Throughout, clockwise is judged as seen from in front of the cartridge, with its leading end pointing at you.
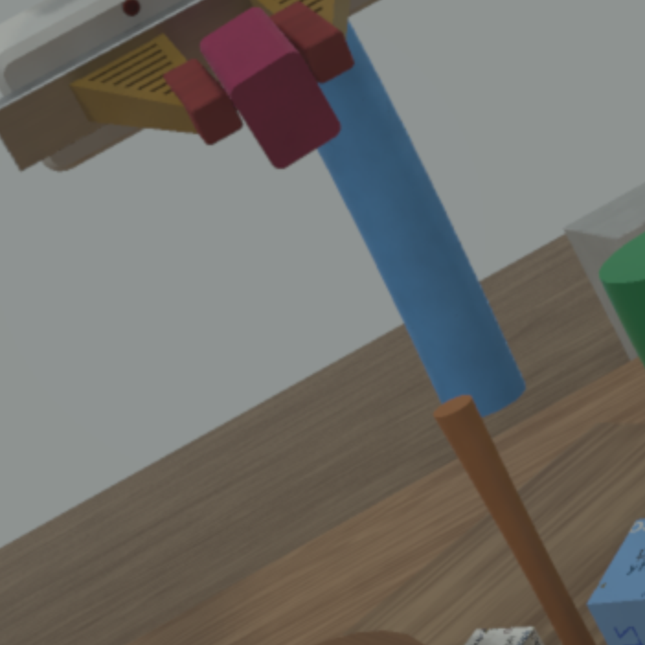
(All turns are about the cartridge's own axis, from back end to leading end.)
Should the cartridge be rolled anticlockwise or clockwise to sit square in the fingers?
clockwise
